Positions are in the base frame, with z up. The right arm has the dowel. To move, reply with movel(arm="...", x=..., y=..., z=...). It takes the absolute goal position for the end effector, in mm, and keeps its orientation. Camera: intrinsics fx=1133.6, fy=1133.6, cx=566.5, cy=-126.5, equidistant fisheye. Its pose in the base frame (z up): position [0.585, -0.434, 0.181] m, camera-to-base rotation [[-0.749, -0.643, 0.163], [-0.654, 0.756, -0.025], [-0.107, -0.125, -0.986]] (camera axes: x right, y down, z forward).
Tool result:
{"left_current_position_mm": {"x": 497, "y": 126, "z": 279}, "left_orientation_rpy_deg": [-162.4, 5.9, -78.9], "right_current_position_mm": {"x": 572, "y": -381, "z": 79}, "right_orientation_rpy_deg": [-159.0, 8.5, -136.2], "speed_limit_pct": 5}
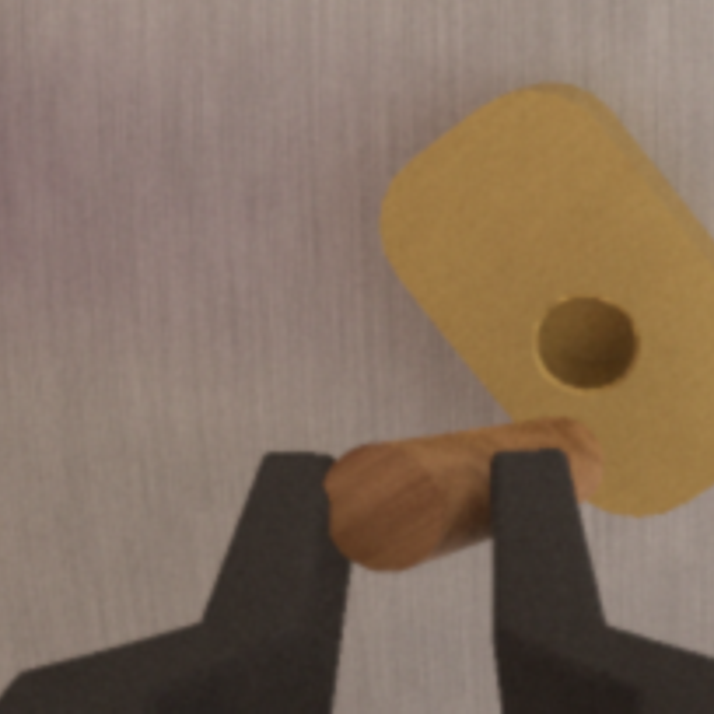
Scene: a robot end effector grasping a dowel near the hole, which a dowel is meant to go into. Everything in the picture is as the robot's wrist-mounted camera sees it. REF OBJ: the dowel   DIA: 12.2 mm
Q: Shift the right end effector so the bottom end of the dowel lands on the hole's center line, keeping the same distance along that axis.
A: movel(arm="right", x=577, y=-389, z=79)
